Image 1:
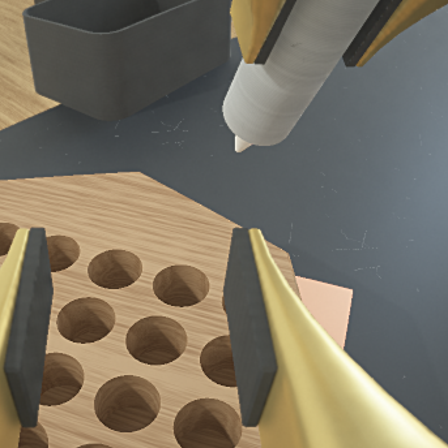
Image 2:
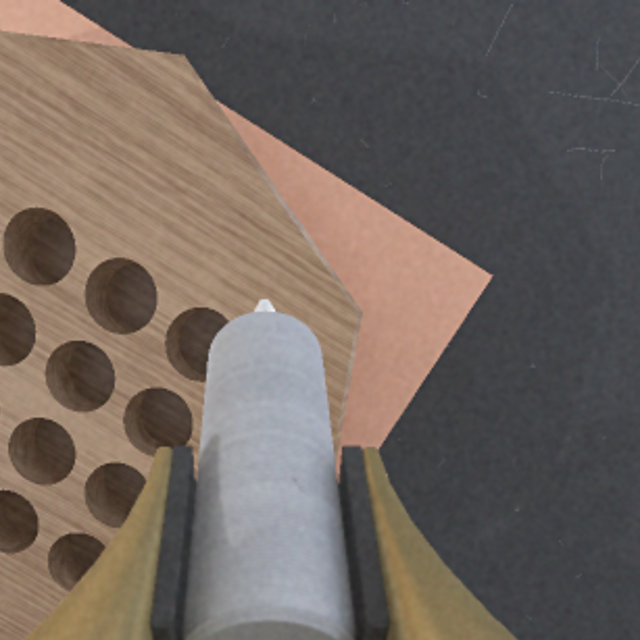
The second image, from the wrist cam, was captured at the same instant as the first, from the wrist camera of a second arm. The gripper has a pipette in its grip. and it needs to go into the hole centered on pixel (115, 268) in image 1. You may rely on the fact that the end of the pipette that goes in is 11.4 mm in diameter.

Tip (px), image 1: (238, 149)
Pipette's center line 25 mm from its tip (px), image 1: (263, 104)
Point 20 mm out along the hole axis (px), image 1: (110, 225)
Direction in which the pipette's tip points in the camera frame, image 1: [-0.09, 0.27, 0.96]
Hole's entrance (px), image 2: (121, 296)
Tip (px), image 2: (264, 304)
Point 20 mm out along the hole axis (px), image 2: (97, 294)
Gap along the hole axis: 45.1 mm
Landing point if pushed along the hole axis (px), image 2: (275, 306)
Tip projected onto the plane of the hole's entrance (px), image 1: (229, 256)
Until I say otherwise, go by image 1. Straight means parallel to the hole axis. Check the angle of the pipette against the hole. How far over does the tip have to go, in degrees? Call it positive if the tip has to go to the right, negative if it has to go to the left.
+9°
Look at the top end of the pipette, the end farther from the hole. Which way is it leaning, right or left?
Right
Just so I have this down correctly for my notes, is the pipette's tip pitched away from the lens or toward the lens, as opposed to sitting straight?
Away
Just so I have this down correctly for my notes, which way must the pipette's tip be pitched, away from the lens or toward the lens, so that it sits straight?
Toward
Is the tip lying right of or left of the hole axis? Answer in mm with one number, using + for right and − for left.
39.5
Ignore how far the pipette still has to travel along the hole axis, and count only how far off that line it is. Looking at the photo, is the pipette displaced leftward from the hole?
No
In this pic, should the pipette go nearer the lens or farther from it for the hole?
Nearer
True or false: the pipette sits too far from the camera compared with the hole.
True
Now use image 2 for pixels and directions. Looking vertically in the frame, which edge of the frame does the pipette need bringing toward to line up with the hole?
The top edge
